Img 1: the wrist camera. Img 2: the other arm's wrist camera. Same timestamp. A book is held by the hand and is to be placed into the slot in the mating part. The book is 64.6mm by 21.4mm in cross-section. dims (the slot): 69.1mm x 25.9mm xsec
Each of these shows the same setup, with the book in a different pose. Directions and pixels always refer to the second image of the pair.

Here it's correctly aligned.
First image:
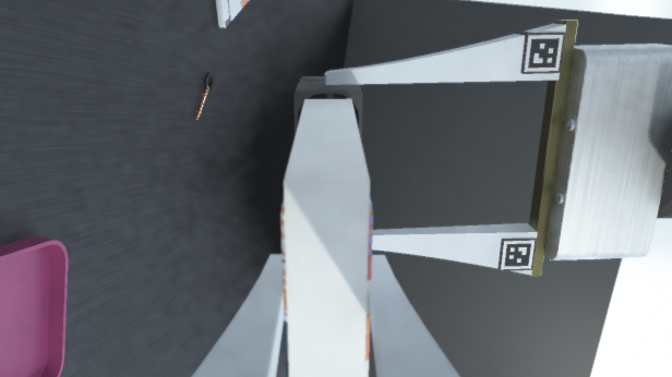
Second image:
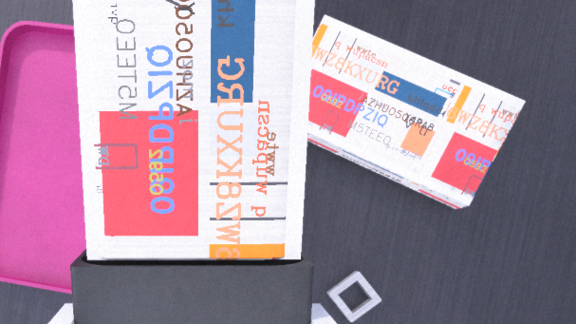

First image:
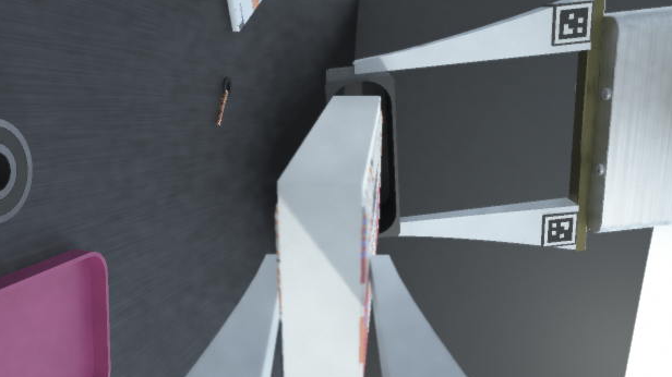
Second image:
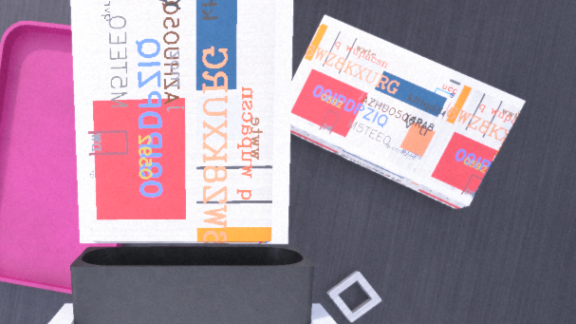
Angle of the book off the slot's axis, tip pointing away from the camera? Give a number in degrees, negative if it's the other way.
-6
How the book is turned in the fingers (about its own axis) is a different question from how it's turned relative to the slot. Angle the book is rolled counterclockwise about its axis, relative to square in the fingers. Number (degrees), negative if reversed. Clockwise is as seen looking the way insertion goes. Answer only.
0
